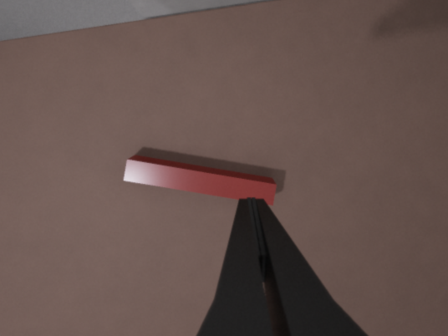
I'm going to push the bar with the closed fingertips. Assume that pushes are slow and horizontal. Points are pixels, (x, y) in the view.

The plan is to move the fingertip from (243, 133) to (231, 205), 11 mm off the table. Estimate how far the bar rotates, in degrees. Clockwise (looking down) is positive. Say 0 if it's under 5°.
30
